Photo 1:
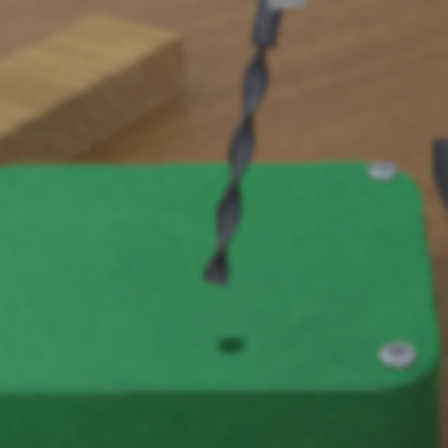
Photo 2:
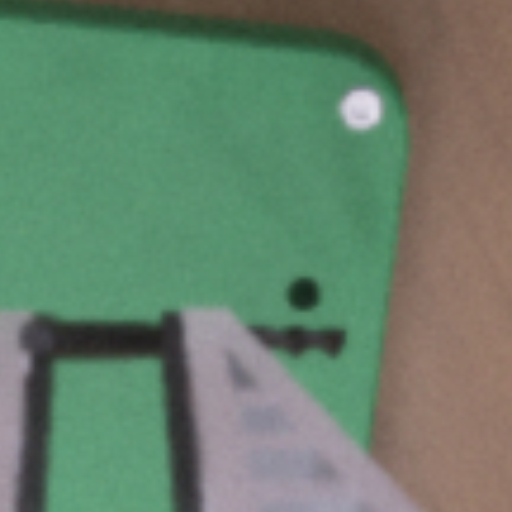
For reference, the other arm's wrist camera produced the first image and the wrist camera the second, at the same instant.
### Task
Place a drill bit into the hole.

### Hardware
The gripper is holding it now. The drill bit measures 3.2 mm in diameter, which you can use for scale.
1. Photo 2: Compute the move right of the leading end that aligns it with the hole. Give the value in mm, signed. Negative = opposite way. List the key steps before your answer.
Leading end at [338, 343], hole at [303, 294]
Gap along the axis ≈ 11.5 mm
Pushed straight in, it lands at [339, 311]
Its miss has a component of 37.4 px right
Scale that way ≈ 9.41 px/mm
Offset = 37.4 / 9.41 = 4.0 mm
Answer: -4.0
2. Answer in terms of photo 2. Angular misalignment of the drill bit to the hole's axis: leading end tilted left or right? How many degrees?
27° right
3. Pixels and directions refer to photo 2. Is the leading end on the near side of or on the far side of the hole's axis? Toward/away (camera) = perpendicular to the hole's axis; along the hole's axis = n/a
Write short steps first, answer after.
Photo 2: leading end at [338, 343], hole at [303, 294]
Photo 1: leading end at [214, 283], hole at [231, 345]
Let g be the gap along the axis, d the offset away from photo 2's camera, and s the offset to the right in photo 2
s ≈ 4.0 mm
In photo 2 it looks 4.4 mm out along the axis: 0.27 g + 0.96 d - 0.04 s = 4.4
In photo 1 it looks 7.4 mm out along the axis: 0.83 g + 0.02 d - 0.55 s = 7.4
Solving: g = 11.5 mm, d = 1.5 mm
Answer: Far side
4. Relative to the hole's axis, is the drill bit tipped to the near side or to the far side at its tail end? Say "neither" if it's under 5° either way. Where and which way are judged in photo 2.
Near side
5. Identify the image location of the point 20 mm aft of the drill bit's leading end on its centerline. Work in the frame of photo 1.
[247, 120]
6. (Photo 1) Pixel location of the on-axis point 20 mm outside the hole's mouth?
[224, 204]
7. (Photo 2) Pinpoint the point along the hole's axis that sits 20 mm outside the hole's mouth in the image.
[297, 350]
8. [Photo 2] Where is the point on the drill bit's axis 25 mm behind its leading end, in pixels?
[213, 341]
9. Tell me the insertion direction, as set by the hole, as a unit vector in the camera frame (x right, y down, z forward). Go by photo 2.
[0.11, -0.26, 0.96]
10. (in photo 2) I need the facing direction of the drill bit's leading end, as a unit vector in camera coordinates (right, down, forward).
[0.54, 0.04, 0.84]
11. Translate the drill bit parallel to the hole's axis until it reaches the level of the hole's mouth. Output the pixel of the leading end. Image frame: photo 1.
[218, 363]
